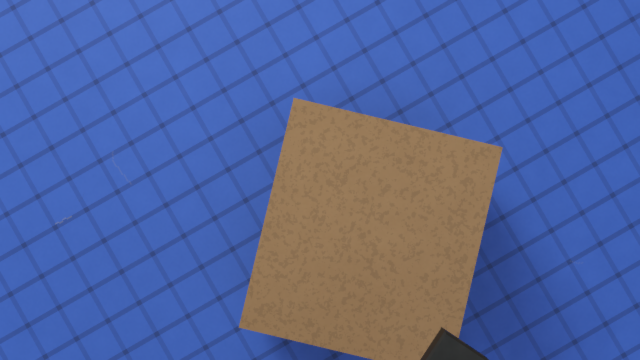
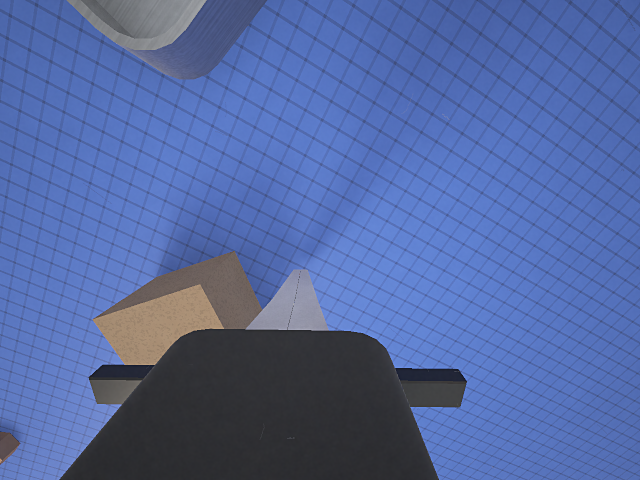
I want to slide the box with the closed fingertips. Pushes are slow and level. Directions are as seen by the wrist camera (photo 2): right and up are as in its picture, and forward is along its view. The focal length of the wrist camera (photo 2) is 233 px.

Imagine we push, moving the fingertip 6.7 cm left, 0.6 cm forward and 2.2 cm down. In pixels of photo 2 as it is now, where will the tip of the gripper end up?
(211, 300)

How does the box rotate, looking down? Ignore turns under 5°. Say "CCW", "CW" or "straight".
straight

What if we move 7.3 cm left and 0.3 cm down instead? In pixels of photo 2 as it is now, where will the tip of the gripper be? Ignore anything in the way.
(199, 275)

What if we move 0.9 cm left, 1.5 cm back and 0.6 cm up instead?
(284, 266)

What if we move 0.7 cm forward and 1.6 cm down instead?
(301, 292)
